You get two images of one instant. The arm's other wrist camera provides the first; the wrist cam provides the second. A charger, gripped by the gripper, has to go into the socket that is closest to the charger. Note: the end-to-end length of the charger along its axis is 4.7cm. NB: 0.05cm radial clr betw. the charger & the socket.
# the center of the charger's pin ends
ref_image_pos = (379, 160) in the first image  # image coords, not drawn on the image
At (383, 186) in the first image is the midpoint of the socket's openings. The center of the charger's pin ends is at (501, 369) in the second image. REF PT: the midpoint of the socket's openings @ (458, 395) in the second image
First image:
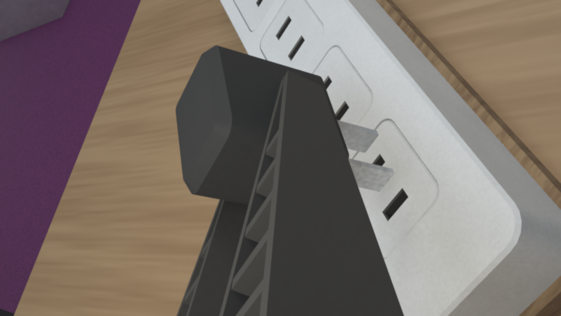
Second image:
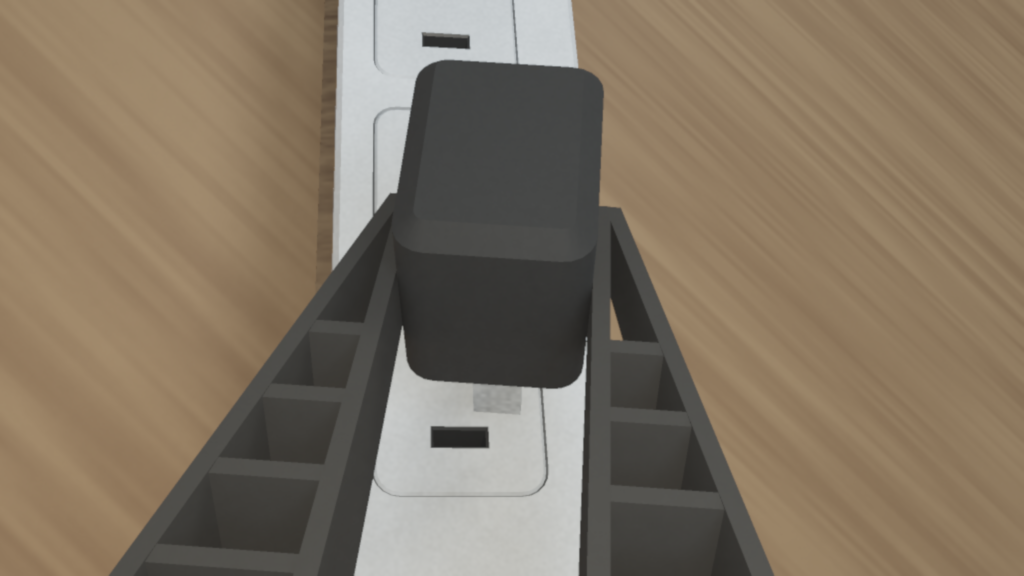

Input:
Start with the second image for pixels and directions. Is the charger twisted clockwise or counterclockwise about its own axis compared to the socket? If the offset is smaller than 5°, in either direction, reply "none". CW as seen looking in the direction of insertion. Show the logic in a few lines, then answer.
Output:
Across its leading end, its midline runs from (478, 367) to (524, 370)
Matched to the socket, that would run from (478, 370) to (524, 368)
So it's rolled about 8° clockwise
Answer: clockwise
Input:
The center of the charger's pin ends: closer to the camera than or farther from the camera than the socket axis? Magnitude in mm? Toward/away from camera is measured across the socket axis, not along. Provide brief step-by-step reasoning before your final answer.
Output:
The second image: leading end at (501, 369), socket at (458, 395)
The first image: leading end at (379, 160), socket at (383, 186)
Let g be the gap along the axis, d the offset away from the second image's camera, and s the offset to the right in the second image
s ≈ 4.8 mm
In the second image it looks 4.8 mm out along the axis: 0.44 g + 0.9 d - 0.03 s = 4.8
In the first image it looks 2.7 mm out along the axis: 0.73 g + 0.47 d - 0.49 s = 2.7
Solving: g = 4.9 mm, d = 3.1 mm
Answer: 3.1 mm farther
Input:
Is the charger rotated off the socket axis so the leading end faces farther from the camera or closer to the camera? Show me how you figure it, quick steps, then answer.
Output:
Leading end at (501, 369)
30 mm back along its center line: (501, 236)
If it were straight, that would be at (535, 253)
The difference has a component of 9.4 px farther from the camera
At about 7.1 px/mm, that's 9.4 / 7.1 = 1.3 mm
Its tail end leans asin(1.3 / 30) = 2° that way, so its leading end points closer to the camera
Answer: closer
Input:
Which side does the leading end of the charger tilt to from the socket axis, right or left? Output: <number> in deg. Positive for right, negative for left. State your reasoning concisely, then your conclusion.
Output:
Leading end at (501, 369)
30 mm back along its center line: (501, 236)
If it were straight, that would be at (535, 253)
The difference has a component of 37.1 px left
At about 8.55 px/mm, that's 37.1 / 8.55 = 4.3 mm
Its tail end leans asin(4.3 / 30) = 8° that way, so its leading end points right
Answer: +8
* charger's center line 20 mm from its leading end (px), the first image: (306, 143)
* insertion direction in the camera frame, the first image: [0.79, 0.25, 0.56]
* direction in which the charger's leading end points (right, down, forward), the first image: [0.87, 0.20, 0.44]
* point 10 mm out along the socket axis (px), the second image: (466, 362)
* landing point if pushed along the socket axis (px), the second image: (496, 385)
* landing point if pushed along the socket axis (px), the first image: (394, 165)
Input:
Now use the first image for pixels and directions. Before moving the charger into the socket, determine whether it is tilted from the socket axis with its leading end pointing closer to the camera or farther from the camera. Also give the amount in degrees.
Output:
8° closer
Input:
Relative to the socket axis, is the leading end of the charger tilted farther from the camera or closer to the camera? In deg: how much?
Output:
8° closer
